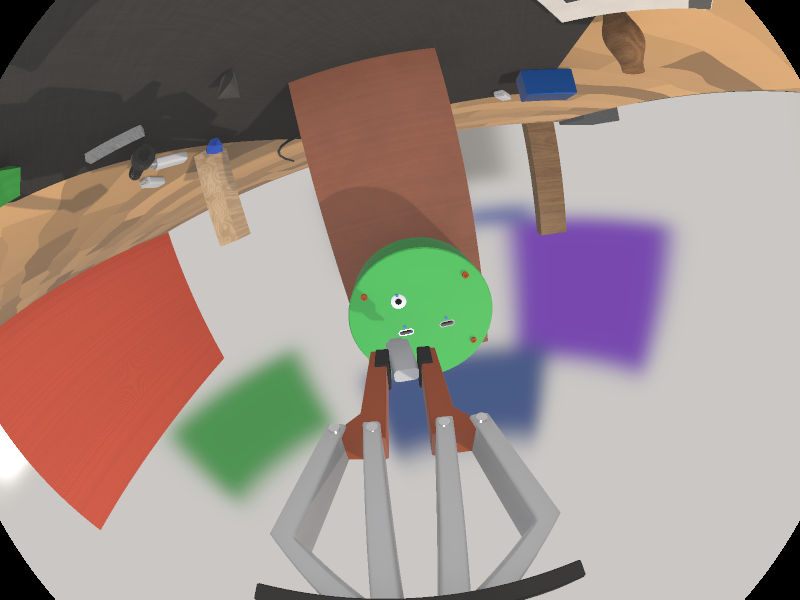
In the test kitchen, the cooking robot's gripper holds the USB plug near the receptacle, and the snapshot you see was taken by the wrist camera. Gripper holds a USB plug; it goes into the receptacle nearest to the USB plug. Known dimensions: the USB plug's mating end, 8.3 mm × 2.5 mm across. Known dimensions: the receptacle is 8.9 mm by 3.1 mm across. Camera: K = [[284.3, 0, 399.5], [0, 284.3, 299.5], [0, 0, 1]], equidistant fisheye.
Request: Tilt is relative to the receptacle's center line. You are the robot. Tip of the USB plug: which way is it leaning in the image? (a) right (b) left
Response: b
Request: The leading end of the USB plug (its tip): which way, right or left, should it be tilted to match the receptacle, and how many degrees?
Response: Right, 8°
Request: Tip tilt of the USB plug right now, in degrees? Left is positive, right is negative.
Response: +8°
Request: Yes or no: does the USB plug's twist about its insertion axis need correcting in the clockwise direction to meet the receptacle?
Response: No
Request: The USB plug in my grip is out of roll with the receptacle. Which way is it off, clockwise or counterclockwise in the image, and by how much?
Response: Clockwise, by 9°.
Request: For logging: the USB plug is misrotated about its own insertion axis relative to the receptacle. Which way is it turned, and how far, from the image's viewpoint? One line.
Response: clockwise 9 degrees
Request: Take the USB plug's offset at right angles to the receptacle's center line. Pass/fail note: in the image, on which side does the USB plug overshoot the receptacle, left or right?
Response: Left
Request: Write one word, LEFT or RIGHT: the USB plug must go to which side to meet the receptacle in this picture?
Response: RIGHT
